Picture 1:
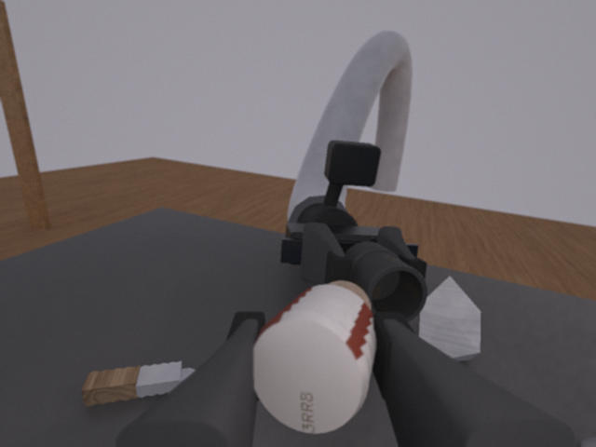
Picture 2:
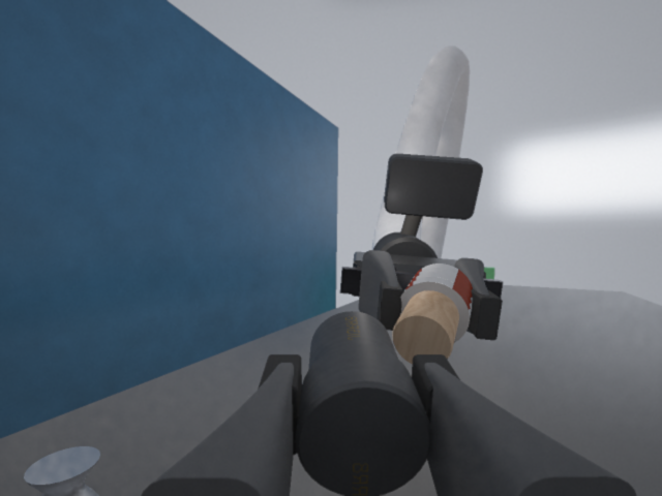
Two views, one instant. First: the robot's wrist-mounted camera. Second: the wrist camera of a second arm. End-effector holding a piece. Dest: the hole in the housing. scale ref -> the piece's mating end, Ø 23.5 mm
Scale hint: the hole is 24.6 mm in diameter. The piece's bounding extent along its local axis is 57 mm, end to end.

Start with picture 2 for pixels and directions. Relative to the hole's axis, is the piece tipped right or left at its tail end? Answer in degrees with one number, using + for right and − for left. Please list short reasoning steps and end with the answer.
Tip at (420, 342)
50 mm back along its center line: (439, 295)
If it were straight, that would be at (396, 297)
The difference has a component of 41.0 px right
At about 1.94 px/mm, that's 41.0 / 1.94 = 21.1 mm
Its tail end leans asin(21.1 / 50) = 25° that way, so its tip points left
Answer: 25
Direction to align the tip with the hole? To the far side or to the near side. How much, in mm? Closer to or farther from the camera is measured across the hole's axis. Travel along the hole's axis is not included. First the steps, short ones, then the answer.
Picture 2: tip at (420, 342), hole at (351, 348)
Picture 1: tip at (343, 307), hole at (397, 296)
Let g be the gap along the axis, d the offset away from picture 2's camera, and s the offset to the right in picture 2
s ≈ 25.6 mm
In picture 2 it looks -0.9 mm out along the axis: 0.48 g - 0.86 d + 0.18 s = -0.9
In picture 1 it looks -12.7 mm out along the axis: 0.53 g + 0.26 d - 0.81 s = -12.7
Solving: g = 9.4 mm, d = 11.7 mm
Answer: 11.7 mm to the near side
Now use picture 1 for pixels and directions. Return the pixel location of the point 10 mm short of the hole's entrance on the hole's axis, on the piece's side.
(407, 304)
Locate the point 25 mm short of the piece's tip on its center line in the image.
(330, 329)
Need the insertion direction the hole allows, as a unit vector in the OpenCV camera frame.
[-0.11, -0.17, 0.98]
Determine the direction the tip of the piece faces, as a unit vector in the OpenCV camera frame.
[0.32, -0.07, 0.95]
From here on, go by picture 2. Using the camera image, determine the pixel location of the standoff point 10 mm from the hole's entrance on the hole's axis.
(349, 336)
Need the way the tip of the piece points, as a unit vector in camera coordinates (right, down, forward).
[-0.42, 0.26, -0.87]
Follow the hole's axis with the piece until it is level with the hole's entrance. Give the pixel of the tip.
(427, 354)
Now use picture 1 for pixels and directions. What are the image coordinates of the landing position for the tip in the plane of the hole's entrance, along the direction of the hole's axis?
(338, 299)
